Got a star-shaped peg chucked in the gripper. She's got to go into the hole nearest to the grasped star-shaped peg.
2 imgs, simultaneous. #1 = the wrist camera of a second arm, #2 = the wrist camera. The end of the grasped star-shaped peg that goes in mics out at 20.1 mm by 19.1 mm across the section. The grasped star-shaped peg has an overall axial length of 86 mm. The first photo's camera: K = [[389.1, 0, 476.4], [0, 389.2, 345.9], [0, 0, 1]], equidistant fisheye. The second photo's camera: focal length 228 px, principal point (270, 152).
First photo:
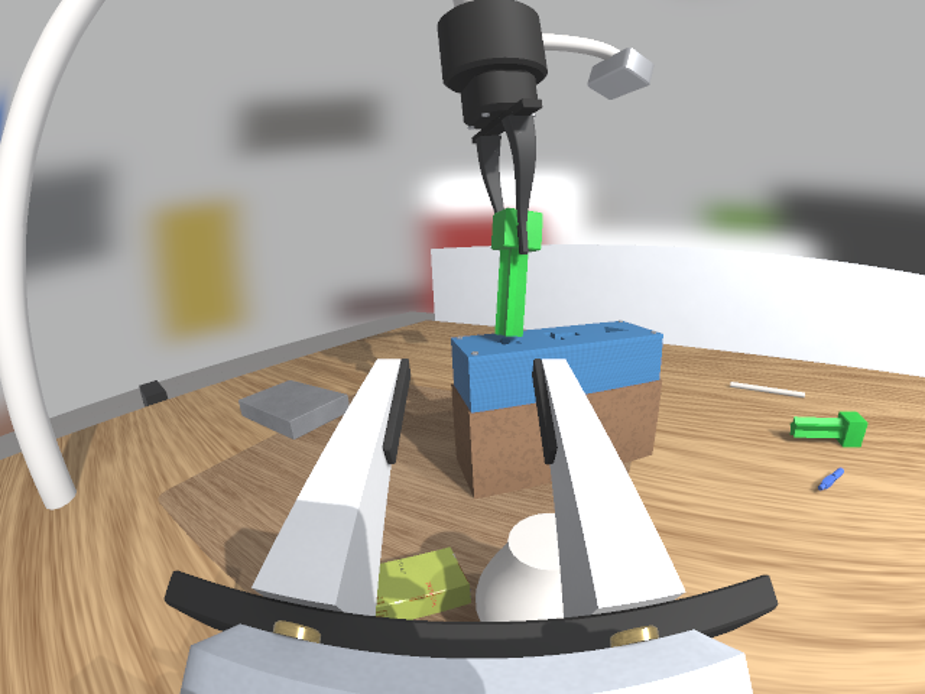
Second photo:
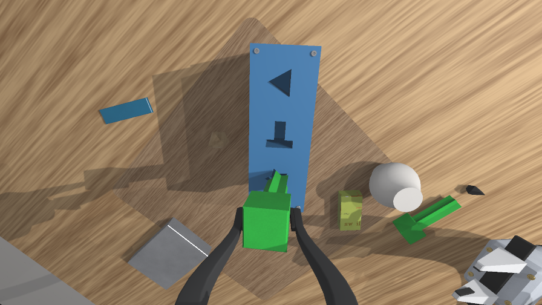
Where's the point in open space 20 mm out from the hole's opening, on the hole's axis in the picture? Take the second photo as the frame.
(276, 189)
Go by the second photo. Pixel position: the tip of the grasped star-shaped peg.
(279, 180)
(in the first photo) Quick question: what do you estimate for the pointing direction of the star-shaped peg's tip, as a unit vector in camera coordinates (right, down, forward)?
[-0.06, 0.99, 0.14]
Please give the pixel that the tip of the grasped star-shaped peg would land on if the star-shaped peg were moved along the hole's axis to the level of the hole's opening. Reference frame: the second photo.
(279, 178)
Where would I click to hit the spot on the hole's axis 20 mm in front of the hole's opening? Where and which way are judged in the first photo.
(506, 313)
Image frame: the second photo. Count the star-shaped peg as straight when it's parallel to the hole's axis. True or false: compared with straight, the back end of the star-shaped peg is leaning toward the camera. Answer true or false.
true
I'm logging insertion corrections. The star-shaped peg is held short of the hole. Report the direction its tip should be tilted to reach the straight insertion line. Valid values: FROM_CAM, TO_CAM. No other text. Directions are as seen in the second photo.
TO_CAM
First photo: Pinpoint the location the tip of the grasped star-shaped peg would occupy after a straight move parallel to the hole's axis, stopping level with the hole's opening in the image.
(509, 341)
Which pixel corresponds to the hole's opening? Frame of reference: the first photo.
(507, 341)
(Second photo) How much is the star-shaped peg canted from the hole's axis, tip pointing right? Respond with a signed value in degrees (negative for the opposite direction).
+5
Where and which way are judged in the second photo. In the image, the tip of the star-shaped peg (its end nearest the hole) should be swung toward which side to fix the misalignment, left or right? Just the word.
left
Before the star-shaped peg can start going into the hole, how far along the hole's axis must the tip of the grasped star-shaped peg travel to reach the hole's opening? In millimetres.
4.6 mm
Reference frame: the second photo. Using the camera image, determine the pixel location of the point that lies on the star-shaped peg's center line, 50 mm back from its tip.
(272, 203)
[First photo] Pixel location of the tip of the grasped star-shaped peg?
(509, 335)
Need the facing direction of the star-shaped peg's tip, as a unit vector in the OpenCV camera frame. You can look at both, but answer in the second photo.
[0.13, -0.22, 0.97]
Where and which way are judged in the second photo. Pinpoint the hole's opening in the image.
(276, 179)
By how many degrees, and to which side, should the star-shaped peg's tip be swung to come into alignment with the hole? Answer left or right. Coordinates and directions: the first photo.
5 degrees, right
